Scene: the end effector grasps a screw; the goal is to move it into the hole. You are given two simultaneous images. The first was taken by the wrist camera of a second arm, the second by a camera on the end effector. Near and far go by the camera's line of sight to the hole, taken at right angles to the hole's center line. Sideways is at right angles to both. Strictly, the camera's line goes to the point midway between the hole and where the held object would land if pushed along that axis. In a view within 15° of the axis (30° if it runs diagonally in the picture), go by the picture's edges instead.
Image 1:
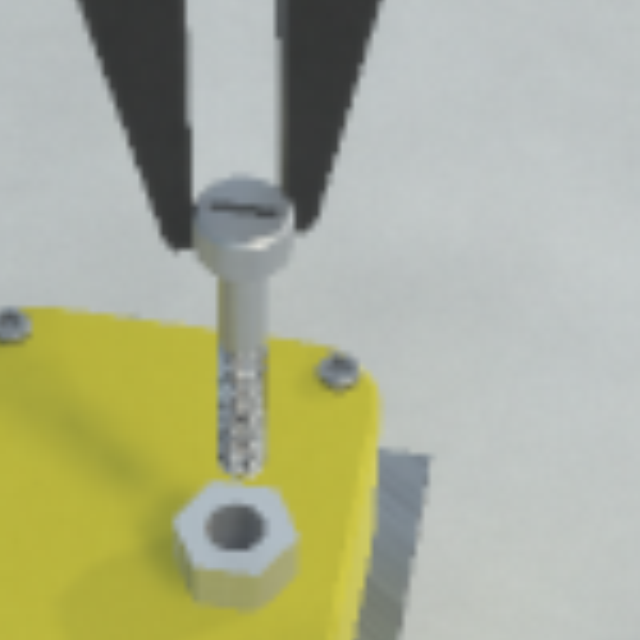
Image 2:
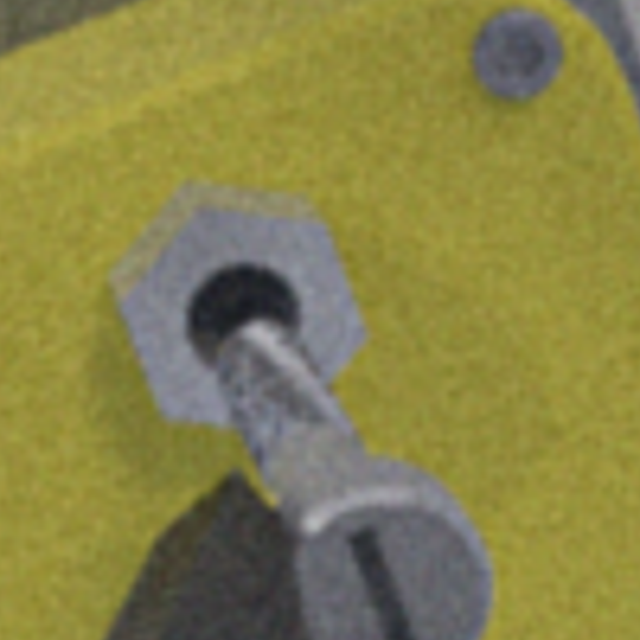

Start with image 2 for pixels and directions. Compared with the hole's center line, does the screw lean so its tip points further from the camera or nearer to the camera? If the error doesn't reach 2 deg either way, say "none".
none
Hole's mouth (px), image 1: (235, 527)
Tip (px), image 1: (241, 461)
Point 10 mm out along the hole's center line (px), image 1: (235, 467)
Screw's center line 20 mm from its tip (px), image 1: (242, 330)
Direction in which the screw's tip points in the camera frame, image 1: [-0.01, 0.57, 0.82]
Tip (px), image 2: (262, 367)
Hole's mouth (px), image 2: (243, 321)
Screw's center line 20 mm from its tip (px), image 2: (322, 480)
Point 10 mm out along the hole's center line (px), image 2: (270, 369)
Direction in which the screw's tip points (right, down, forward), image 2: [-0.07, -0.27, 0.96]
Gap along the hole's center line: 11 mm
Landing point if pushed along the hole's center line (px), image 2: (234, 314)
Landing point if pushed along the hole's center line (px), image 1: (241, 525)
